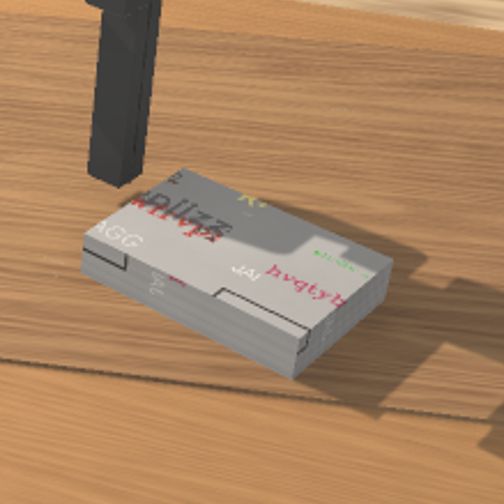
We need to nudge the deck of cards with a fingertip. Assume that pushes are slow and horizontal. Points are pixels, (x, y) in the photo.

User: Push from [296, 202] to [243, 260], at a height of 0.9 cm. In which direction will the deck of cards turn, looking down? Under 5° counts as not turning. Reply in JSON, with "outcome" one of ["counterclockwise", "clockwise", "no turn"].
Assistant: {"outcome": "no turn"}
